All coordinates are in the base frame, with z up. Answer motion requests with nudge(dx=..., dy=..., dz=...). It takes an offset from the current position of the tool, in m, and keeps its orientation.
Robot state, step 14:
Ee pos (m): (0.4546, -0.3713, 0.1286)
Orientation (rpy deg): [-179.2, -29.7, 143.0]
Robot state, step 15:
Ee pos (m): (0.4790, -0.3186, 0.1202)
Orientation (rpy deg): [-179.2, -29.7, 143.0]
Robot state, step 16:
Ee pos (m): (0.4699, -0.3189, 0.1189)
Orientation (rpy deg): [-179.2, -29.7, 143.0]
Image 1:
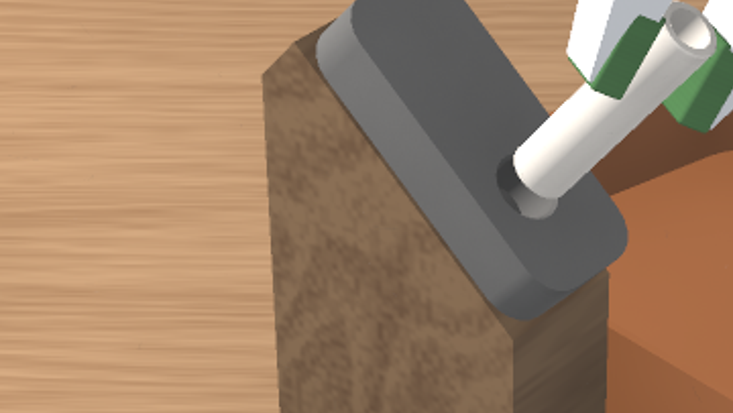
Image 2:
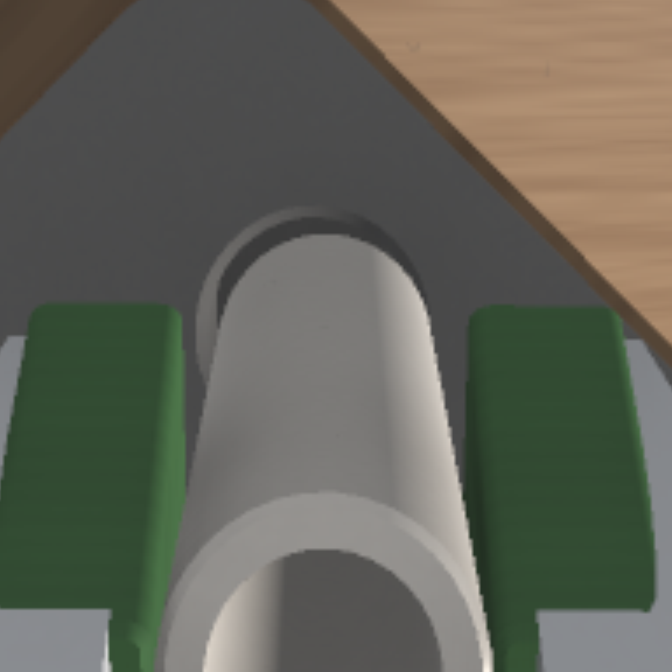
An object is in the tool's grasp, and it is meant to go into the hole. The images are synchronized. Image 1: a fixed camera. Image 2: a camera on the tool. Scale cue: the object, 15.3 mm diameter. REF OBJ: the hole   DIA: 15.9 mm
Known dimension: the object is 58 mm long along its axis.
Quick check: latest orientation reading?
[-179.2, -29.7, 143.0]
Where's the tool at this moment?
(0.4699, -0.3189, 0.1189)
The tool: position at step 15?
(0.4790, -0.3186, 0.1202)
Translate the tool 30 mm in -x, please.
nudge(dx=-0.0300, dy=0.0000, dz=0.0000)
